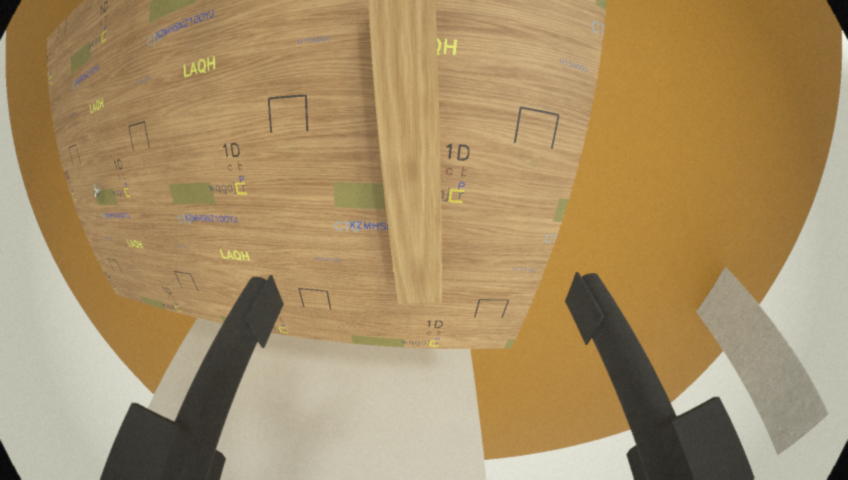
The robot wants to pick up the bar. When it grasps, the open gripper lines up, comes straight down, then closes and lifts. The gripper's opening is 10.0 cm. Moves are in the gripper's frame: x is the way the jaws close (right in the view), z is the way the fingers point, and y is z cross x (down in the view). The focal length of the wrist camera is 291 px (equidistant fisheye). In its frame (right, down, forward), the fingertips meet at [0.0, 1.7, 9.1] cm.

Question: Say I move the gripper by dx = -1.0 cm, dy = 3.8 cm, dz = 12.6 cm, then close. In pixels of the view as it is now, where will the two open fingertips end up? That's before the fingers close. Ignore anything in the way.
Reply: [344, 214] and [475, 212]

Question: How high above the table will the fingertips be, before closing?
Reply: 4.1 cm

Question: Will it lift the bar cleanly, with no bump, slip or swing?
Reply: No

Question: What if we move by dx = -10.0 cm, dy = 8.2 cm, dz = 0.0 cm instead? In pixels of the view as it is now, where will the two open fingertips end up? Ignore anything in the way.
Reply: [195, 373] and [332, 399]

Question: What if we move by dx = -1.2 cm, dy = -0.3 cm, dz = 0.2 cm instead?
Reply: [249, 279] and [538, 279]

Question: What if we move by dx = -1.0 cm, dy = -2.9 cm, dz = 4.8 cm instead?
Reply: [285, 163] and [517, 157]

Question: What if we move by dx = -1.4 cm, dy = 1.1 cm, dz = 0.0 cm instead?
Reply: [256, 309] and [526, 311]
